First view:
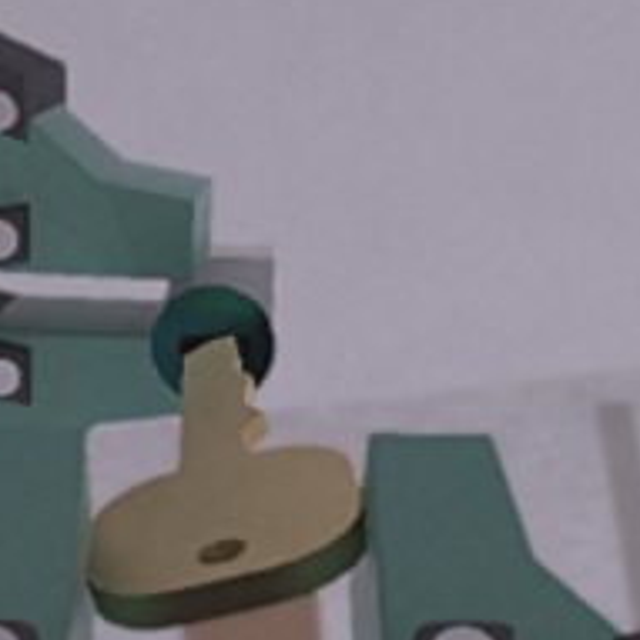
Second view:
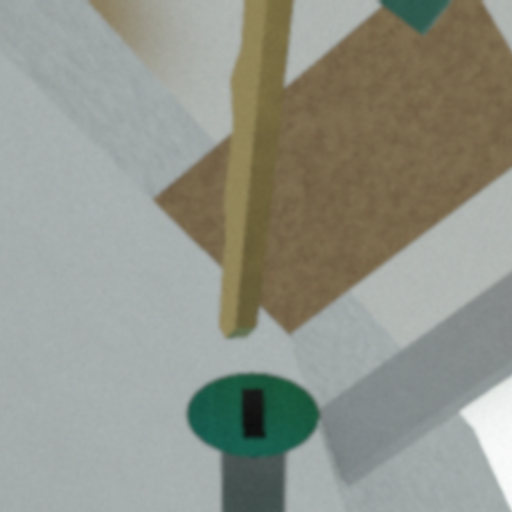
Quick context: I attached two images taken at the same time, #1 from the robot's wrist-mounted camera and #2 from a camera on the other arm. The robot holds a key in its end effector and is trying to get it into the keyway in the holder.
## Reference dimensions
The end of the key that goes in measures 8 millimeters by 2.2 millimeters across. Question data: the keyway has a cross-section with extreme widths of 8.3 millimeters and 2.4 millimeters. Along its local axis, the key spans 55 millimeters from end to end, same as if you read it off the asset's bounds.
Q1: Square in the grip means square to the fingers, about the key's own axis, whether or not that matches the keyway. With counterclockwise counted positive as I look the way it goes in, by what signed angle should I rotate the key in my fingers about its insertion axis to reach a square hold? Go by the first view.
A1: -15°
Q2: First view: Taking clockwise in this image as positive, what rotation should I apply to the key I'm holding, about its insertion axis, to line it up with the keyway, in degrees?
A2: +15°
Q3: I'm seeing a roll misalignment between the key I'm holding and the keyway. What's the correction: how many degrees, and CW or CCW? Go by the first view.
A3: 15° CW
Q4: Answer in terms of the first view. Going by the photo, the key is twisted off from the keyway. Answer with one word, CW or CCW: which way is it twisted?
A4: CCW
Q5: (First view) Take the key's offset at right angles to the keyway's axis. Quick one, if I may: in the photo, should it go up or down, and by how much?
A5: Down, 2.0 mm
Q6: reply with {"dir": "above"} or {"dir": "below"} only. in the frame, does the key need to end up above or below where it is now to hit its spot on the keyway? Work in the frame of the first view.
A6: {"dir": "below"}
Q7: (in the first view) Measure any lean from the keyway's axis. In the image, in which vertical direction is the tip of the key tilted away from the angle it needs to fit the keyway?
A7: Up
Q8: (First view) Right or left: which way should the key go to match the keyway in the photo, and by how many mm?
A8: Left, 1.7 mm
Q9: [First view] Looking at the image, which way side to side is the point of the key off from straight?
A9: Left
